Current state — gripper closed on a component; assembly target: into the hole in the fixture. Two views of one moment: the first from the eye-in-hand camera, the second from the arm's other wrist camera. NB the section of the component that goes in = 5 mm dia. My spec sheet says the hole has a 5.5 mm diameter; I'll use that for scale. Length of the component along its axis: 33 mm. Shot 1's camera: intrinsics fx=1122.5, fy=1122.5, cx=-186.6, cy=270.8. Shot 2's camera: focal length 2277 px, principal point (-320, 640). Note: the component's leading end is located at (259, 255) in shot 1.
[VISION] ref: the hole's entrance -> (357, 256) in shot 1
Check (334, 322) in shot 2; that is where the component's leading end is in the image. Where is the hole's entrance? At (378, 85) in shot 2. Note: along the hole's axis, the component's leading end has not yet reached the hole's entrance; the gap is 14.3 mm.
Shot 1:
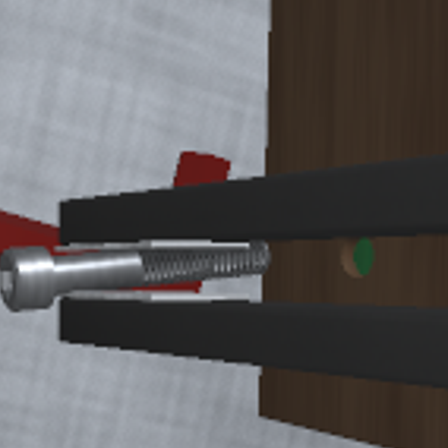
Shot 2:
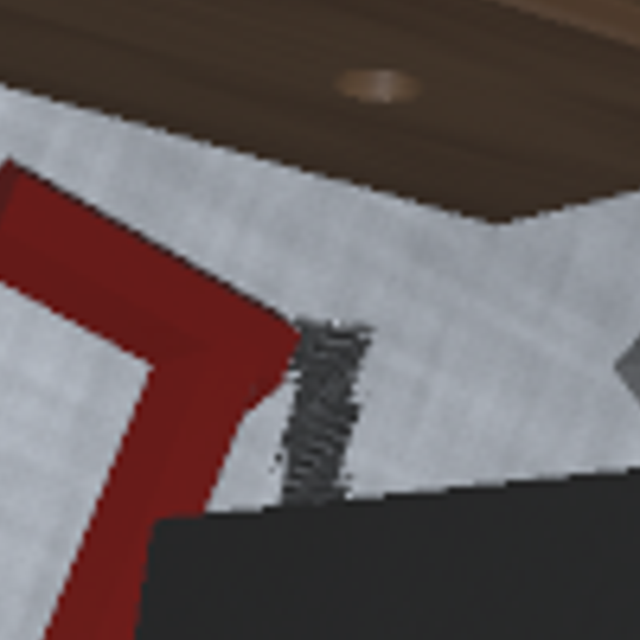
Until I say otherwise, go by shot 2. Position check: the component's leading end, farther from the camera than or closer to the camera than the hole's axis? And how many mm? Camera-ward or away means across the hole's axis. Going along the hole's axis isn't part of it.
0.5 mm farther

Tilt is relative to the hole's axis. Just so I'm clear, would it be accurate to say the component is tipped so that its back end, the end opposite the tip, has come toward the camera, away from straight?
No
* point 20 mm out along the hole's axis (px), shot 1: (224, 255)
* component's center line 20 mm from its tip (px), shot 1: (107, 270)
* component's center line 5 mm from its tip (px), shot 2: (322, 406)
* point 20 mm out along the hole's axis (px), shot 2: (327, 414)
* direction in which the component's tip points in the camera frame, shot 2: [0.11, -0.99, -0.12]
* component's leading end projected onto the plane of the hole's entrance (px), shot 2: (370, 87)
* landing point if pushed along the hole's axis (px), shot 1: (353, 255)
